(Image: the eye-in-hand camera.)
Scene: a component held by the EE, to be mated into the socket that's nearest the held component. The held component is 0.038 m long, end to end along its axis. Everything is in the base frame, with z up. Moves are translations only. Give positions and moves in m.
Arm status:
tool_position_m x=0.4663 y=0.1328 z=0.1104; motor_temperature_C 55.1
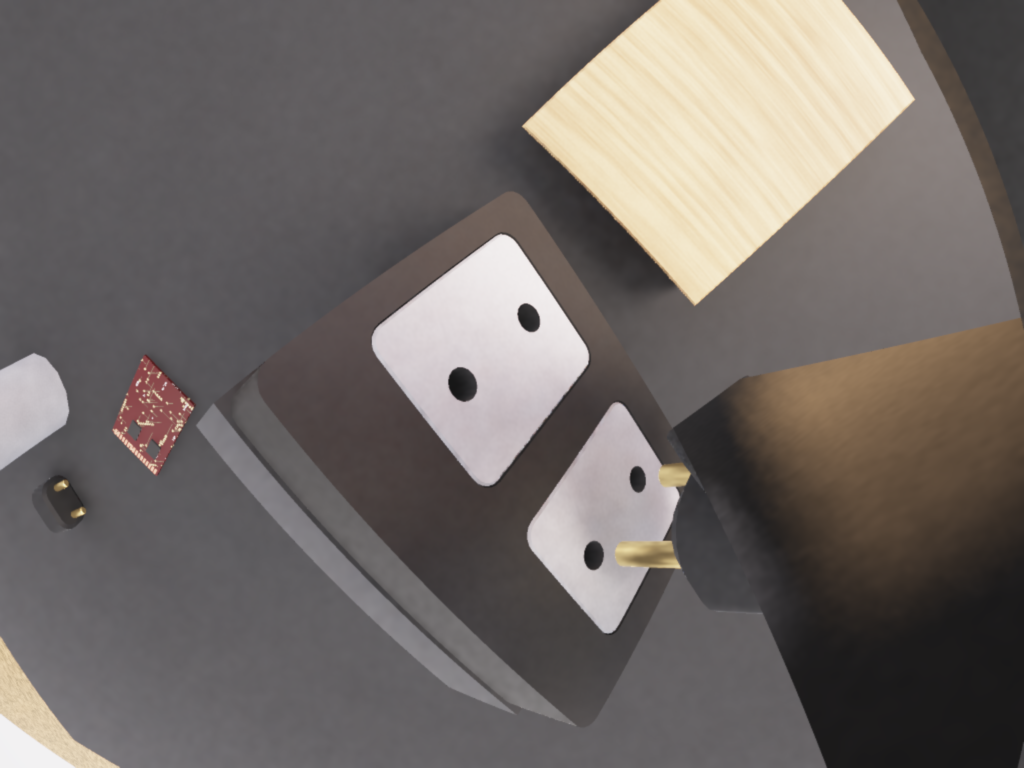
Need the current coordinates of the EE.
x=0.4663 y=0.1328 z=0.1104

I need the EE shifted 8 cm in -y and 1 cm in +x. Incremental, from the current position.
x=0.0100 y=-0.0800 z=0.0000
